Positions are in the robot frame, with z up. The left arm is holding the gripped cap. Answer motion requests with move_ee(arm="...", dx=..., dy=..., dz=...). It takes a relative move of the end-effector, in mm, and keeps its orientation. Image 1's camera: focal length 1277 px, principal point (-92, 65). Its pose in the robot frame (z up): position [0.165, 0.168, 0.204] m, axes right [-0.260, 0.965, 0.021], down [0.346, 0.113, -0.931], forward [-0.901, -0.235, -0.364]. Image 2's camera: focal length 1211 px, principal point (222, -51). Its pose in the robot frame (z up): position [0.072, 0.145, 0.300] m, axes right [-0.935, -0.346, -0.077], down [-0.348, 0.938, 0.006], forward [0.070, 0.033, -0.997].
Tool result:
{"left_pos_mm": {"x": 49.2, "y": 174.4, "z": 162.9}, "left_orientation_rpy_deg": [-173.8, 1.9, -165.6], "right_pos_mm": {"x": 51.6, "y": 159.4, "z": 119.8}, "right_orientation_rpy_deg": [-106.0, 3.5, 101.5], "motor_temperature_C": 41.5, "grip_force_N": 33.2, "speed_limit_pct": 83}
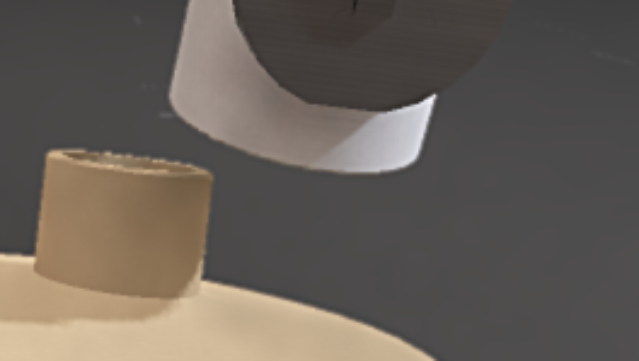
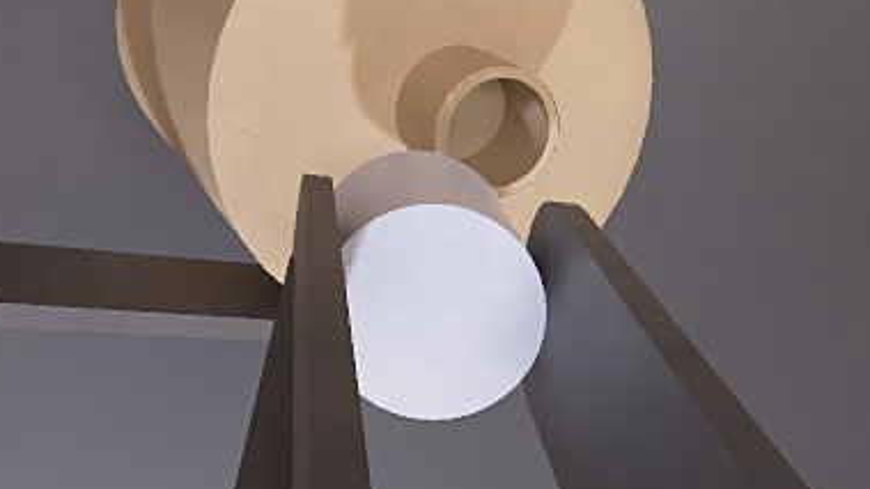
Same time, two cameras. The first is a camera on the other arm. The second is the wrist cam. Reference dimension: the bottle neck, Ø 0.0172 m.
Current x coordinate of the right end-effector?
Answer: 51.6
